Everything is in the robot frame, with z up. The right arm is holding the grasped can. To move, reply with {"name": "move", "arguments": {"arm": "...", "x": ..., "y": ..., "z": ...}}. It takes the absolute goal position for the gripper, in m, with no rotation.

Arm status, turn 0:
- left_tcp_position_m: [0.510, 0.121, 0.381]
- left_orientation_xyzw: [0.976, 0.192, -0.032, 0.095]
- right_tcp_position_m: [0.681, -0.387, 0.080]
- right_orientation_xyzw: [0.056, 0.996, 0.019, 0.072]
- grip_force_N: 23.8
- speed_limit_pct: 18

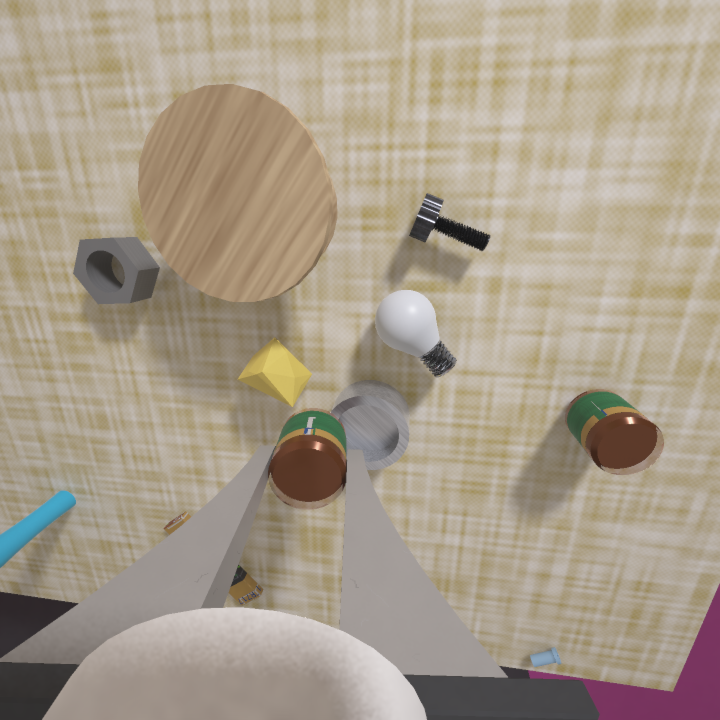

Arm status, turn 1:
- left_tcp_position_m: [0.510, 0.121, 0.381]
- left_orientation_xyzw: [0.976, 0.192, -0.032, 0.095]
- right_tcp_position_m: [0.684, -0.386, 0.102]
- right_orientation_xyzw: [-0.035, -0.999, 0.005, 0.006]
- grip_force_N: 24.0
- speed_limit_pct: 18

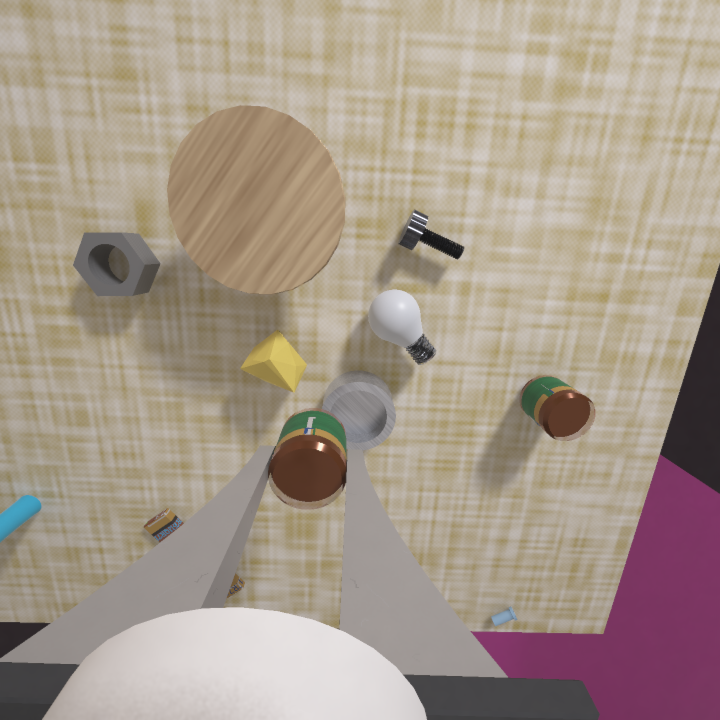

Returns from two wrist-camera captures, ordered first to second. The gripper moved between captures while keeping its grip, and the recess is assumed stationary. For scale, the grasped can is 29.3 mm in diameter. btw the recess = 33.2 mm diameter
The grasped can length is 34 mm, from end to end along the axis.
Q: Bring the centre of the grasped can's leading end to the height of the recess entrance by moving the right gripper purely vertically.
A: {"name": "move", "arguments": {"arm": "right", "x": 0.684, "y": -0.386, "z": 0.057}}
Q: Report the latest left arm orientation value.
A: [0.976, 0.192, -0.032, 0.095]
